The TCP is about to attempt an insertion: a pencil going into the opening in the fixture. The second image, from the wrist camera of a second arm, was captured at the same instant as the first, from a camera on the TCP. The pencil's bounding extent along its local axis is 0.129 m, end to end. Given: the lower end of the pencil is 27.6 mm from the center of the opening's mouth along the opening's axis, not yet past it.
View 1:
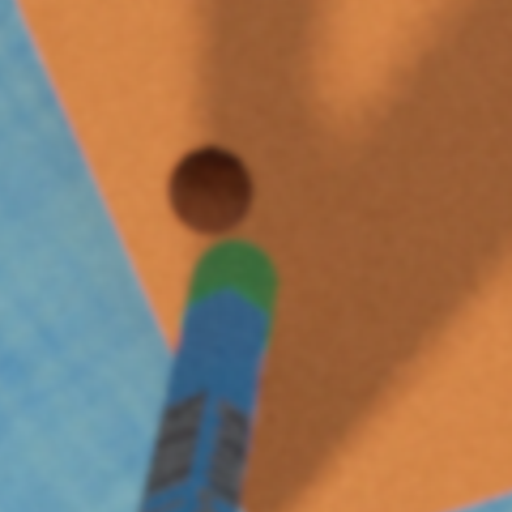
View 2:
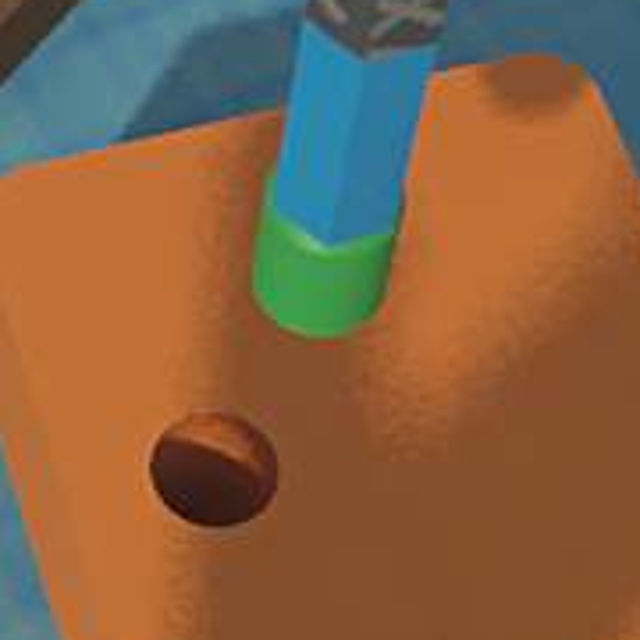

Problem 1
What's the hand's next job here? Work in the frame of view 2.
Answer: Shift the pencil 5.0 mm left and 1.6 mm closer to the camera. Then slide it straight in.
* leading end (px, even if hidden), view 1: (234, 280)
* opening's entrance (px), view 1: (210, 191)
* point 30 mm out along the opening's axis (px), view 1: (184, 300)
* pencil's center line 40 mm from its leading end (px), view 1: (198, 467)
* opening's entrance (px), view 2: (214, 469)
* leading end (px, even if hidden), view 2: (317, 285)
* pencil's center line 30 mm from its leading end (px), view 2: (367, 40)
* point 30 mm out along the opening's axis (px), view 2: (247, 274)
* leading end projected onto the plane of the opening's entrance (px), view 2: (280, 463)
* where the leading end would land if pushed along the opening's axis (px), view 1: (253, 181)
